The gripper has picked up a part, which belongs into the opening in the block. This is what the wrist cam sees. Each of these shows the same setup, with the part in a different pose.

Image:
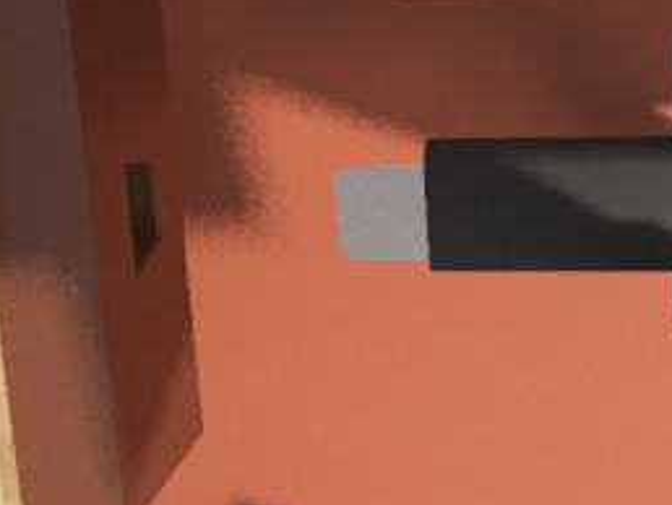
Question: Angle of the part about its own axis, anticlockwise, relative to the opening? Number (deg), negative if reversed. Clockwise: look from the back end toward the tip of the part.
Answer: 0

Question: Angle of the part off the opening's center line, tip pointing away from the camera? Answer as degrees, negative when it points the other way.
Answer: 0

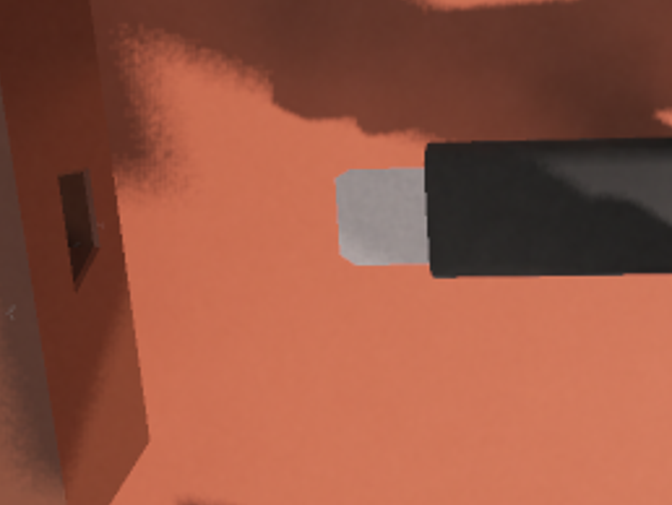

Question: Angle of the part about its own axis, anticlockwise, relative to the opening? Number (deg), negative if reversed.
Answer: -8

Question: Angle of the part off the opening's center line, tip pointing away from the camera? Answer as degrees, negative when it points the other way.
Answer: 4

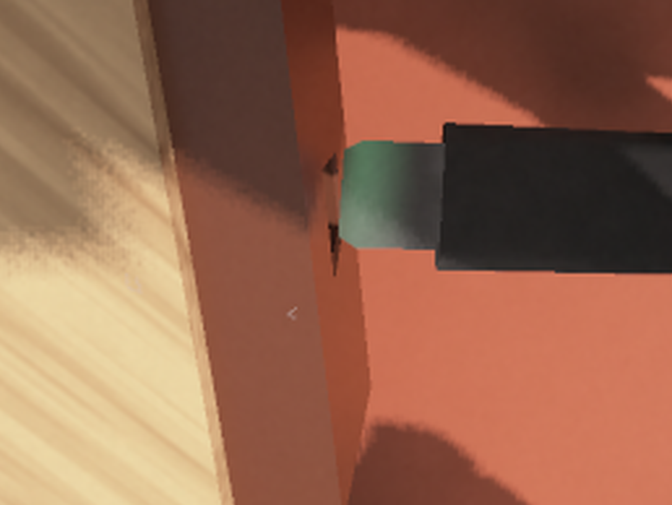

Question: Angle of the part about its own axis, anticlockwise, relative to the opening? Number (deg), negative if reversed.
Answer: -31

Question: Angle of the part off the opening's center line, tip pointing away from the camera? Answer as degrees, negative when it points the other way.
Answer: -10
